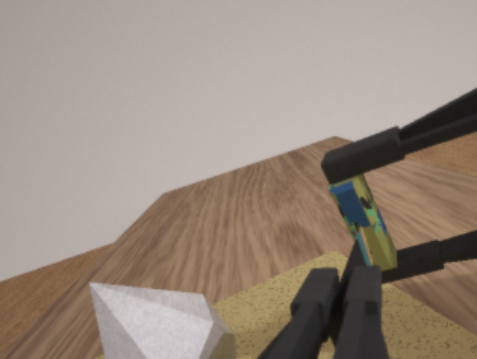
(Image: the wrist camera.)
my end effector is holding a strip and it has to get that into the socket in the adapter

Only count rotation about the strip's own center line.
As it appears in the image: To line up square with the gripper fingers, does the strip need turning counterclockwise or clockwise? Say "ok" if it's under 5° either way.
clockwise
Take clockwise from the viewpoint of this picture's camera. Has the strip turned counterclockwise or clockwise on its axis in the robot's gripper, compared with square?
counterclockwise
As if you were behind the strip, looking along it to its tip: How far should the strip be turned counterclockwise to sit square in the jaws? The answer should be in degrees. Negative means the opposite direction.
-12
